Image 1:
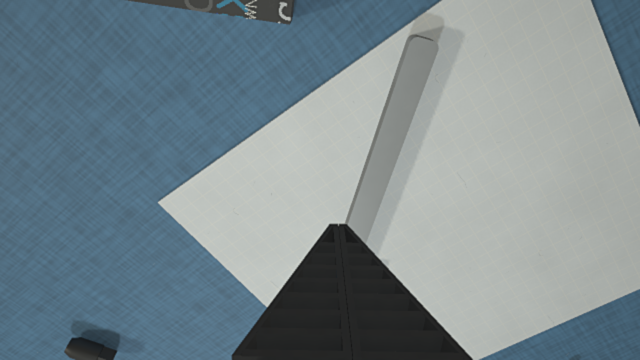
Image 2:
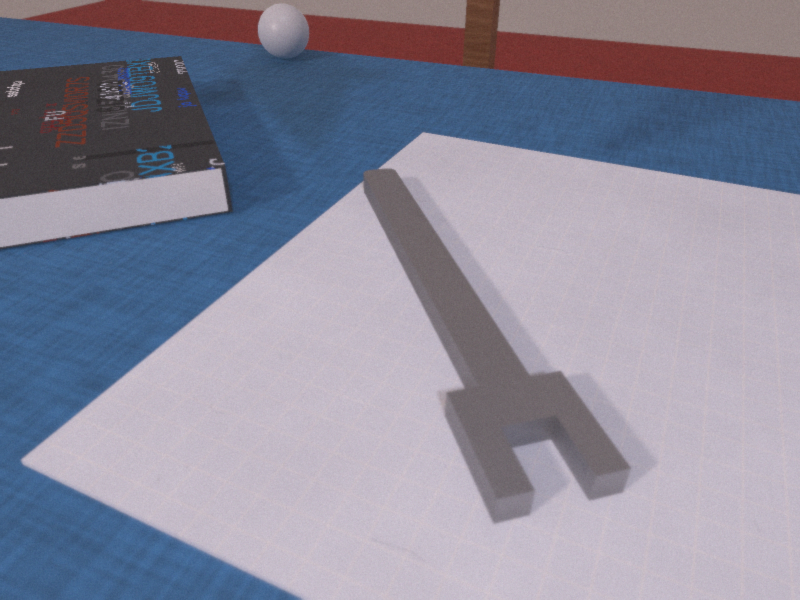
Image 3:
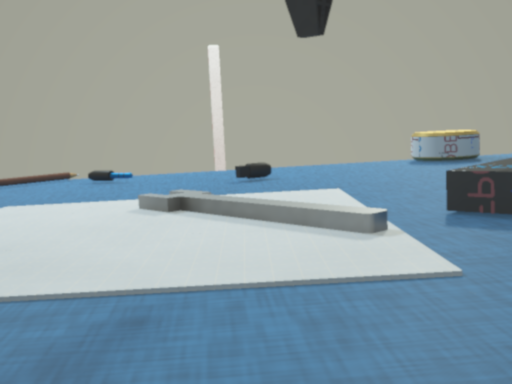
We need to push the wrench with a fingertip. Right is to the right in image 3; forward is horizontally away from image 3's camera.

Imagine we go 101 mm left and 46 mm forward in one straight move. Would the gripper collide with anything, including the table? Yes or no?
No
